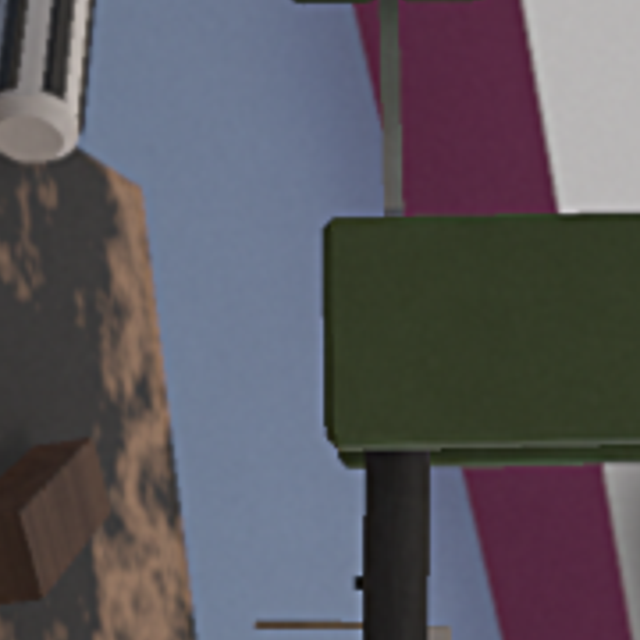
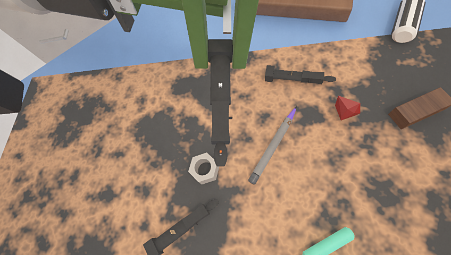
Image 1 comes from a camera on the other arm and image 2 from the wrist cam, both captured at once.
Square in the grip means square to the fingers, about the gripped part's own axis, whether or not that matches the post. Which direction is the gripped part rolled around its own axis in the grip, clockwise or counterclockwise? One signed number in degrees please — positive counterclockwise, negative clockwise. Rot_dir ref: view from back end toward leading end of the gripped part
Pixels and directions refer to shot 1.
0.0

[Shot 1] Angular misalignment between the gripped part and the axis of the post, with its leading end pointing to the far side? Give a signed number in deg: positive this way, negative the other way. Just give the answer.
-0.2

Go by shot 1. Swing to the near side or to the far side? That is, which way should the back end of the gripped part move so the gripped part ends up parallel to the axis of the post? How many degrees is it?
near side, 0.2°

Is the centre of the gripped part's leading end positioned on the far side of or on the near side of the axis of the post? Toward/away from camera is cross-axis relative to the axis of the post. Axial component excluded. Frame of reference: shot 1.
near side

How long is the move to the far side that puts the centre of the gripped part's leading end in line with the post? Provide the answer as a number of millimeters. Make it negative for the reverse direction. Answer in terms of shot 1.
4.5
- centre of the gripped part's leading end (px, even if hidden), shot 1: (398, 304)
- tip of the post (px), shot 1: (393, 214)
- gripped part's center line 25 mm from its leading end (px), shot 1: (396, 585)
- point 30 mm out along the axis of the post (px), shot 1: (400, 537)
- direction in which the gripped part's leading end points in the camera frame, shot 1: [0.01, -0.99, 0.11]
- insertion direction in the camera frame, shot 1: [-0.02, -0.99, 0.12]
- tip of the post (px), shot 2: (227, 32)
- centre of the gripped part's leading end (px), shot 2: (220, 44)
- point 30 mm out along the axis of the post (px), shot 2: (227, 74)
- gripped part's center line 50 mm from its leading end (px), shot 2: (220, 121)
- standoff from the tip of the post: 9.3 mm
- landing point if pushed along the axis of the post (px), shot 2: (220, 32)
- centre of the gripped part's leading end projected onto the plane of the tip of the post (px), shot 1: (395, 202)

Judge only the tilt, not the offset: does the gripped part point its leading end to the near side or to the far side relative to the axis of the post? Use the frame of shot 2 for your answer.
near side

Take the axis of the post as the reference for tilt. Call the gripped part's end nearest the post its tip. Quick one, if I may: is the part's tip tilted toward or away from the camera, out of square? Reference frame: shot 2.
Toward
